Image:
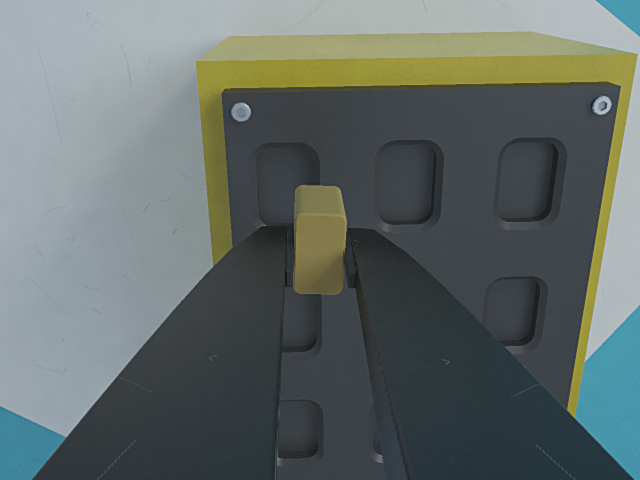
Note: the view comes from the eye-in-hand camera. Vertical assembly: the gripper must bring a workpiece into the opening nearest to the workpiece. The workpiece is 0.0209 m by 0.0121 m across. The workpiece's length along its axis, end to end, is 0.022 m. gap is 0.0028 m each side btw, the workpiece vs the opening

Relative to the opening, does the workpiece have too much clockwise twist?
Yes.
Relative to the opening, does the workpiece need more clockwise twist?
No.
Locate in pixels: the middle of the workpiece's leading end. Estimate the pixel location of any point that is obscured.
(316, 222)
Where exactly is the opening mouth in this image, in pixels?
(285, 190)
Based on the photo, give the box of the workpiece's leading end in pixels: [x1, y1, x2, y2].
[295, 186, 339, 256]
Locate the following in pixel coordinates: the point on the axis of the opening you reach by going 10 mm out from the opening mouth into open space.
(284, 200)
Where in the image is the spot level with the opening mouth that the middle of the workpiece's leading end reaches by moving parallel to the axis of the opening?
(314, 188)
